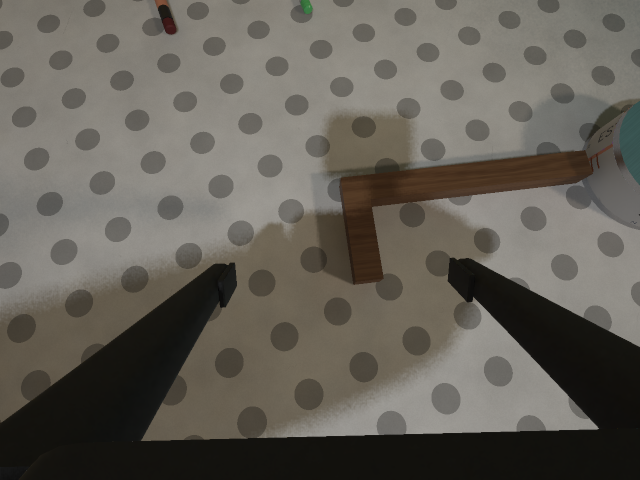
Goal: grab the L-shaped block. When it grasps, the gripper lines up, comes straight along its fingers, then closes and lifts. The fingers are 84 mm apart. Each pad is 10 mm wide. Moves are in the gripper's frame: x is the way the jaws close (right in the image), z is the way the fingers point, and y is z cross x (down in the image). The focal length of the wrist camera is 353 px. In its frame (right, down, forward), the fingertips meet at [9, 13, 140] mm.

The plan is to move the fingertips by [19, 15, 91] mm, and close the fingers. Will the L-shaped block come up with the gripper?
Yes.

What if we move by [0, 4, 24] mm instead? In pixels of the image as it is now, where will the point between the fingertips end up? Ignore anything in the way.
[338, 261]

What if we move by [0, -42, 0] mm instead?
[342, 163]
